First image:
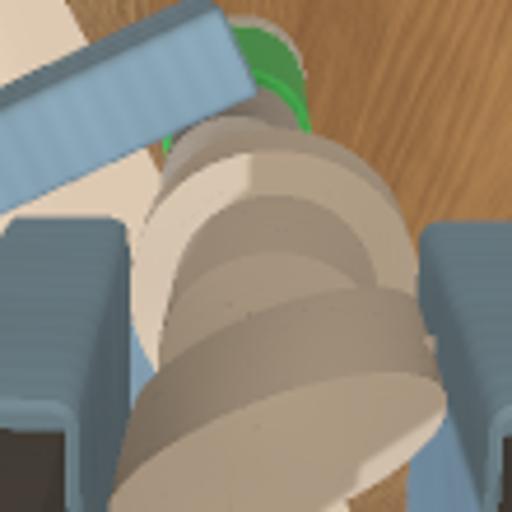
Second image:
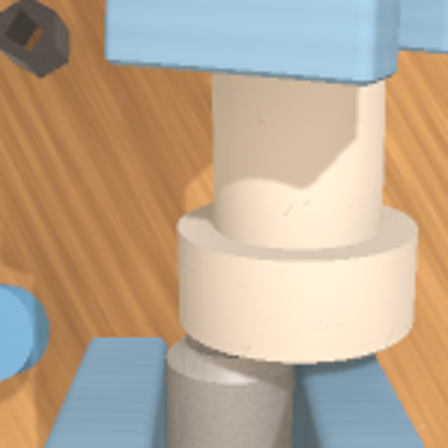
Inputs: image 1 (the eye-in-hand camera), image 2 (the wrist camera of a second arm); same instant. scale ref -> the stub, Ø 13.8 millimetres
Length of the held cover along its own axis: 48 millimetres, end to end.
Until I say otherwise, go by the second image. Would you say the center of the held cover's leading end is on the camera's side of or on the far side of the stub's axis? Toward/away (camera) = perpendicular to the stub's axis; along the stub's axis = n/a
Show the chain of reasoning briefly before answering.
The second image: leading end at [296, 317], stub at [230, 339]
The first image: leading end at [275, 261], stub at [233, 193]
Let g be the gap along the axis, d the offset away from the second image's camera, and s the offset to the right in the second image
s ≈ 6.9 mm
In the second image it looks 2.4 mm out along the axis: 0.92 g + 0.38 d - 0.01 s = 2.4
In the first image it looks 4.3 mm across the axis (right is positive): 0.9 d + 0.44 s = 4.3
Solving: g = 2.1 mm, d = 1.4 mm
So: Far side
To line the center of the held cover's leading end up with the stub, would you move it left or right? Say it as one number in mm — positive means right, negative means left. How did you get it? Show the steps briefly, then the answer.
Leading end at [296, 317], stub at [230, 339]
Gap along the axis ≈ 2.1 mm
Pushed straight on, it lands at [295, 336]
Its miss has a component of 64.6 px right
Scale that way ≈ 9.33 px/mm
Offset = 64.6 / 9.33 = 6.9 mm
So: -6.9
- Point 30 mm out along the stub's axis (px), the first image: [226, 289]
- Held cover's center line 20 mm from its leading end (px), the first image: [274, 327]
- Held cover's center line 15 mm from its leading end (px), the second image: [298, 181]
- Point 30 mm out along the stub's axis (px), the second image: [234, 56]
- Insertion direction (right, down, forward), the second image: [-0.01, 0.97, 0.26]
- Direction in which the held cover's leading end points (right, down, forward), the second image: [0.01, 0.96, 0.26]
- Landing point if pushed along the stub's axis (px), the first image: [274, 254]
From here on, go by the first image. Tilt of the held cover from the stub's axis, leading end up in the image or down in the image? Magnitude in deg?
1° down
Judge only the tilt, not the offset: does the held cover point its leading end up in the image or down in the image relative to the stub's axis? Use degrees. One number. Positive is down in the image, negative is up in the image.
1
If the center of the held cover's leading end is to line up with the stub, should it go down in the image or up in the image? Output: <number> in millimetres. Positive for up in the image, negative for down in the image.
5.9
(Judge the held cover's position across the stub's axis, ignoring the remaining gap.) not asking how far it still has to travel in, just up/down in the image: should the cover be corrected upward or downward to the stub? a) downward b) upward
b
